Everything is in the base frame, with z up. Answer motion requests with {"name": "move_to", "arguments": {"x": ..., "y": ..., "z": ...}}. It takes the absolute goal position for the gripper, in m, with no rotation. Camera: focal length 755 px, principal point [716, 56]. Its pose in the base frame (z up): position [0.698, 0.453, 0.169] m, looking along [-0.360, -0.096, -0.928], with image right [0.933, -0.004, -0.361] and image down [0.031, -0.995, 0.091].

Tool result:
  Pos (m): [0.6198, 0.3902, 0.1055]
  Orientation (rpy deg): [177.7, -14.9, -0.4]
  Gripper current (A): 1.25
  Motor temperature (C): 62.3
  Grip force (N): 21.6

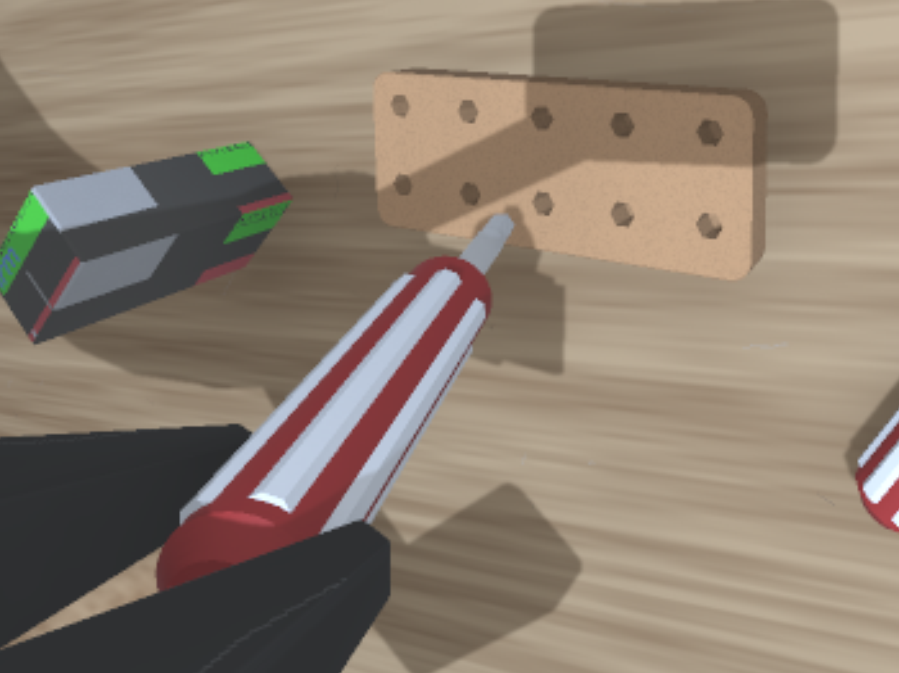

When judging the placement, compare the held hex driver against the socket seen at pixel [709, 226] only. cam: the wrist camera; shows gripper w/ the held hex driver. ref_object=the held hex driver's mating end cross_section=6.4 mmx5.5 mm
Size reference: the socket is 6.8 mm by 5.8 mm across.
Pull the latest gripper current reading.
1.25 A
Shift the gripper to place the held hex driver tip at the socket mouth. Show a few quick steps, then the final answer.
Now at [0.6198, 0.3902, 0.1055]
Move by [0.0484, 0.0015, -0.0122]
x: 0.6198 + 0.0484 = 0.6682
y: 0.3902 + 0.0015 = 0.3917
z: 0.1055 - 0.0122 = 0.0933
Answer: {"name": "move_to", "arguments": {"x": 0.6682, "y": 0.3917, "z": 0.0933}}
